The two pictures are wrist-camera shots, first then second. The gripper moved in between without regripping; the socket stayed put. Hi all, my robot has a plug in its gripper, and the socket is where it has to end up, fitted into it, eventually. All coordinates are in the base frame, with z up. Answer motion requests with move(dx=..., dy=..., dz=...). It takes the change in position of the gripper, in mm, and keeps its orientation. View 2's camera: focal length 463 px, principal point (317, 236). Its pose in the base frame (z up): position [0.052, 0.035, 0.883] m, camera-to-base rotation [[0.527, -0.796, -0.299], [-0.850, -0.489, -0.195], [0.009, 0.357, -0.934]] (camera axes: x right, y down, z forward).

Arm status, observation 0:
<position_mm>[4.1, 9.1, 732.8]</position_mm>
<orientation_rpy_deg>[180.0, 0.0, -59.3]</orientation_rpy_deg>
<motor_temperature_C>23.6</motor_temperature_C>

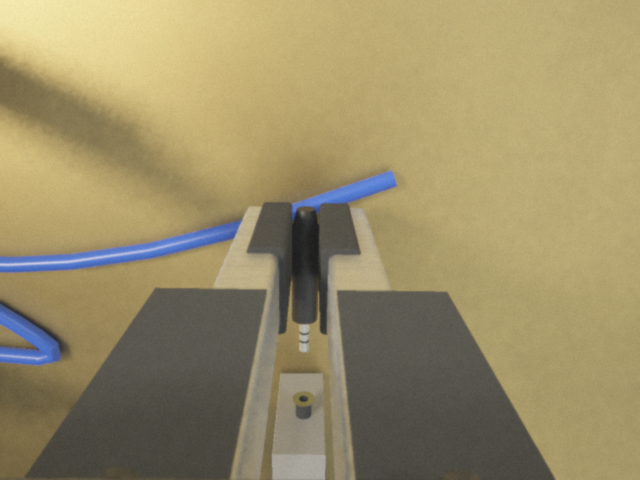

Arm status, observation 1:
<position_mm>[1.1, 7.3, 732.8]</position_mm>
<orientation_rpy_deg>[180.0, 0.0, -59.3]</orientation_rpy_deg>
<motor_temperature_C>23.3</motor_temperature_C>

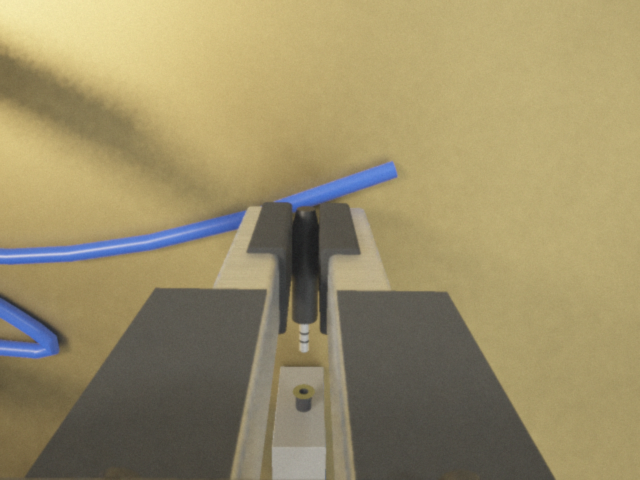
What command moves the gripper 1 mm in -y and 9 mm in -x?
move(dx=-9.0, dy=-1.0, dz=0.0)
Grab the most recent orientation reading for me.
[180.0, 0.0, -59.3]
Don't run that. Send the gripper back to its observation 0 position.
move(dx=3.0, dy=1.8, dz=0.0)
